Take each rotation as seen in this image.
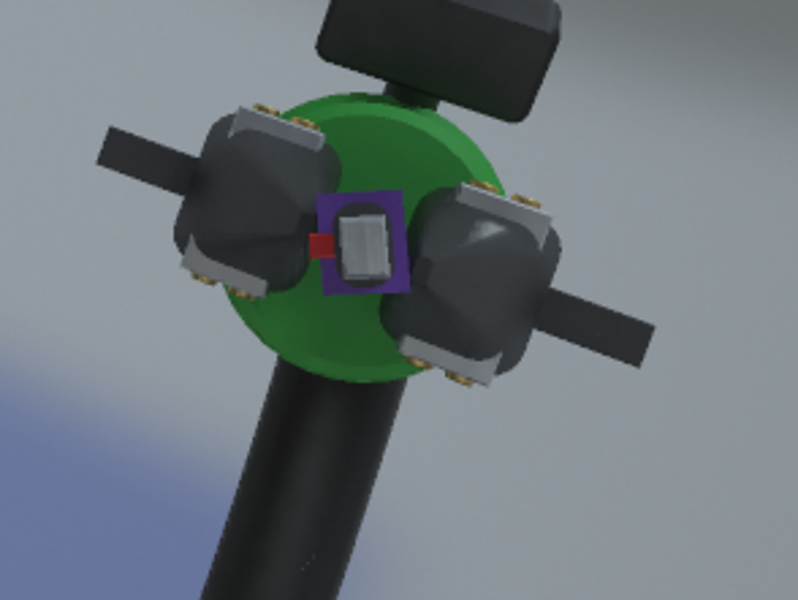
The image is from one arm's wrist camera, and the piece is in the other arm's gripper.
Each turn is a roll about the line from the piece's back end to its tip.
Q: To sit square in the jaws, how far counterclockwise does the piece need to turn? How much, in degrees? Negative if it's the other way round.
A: -24
